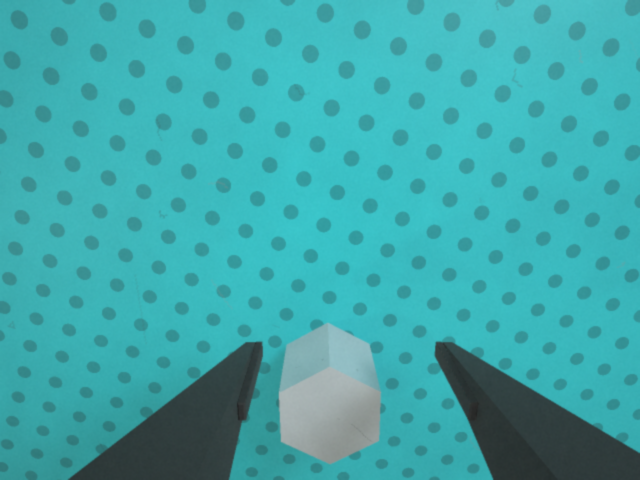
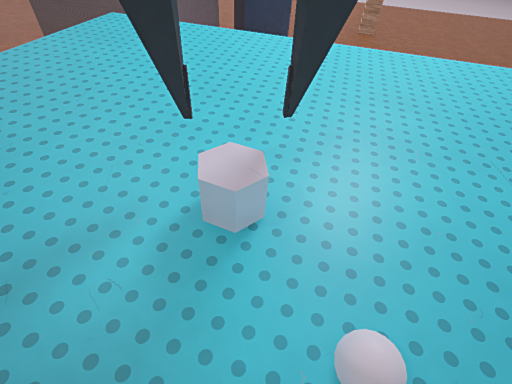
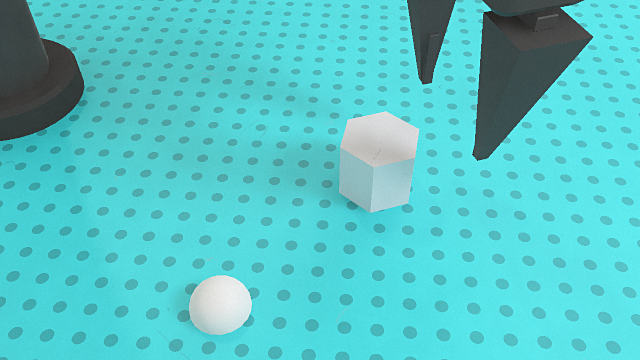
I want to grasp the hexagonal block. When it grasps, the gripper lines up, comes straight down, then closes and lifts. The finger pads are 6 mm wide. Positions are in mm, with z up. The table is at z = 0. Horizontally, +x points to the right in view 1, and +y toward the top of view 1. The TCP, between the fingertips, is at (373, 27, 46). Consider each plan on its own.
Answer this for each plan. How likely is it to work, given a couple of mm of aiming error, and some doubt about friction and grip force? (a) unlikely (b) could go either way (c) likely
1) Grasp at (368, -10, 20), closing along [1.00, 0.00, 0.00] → c
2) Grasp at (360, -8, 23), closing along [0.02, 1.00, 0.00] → b
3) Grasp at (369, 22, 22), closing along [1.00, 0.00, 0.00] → a
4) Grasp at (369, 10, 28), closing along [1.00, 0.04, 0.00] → a
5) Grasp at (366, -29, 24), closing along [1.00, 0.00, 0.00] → a
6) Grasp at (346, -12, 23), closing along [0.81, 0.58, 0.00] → a
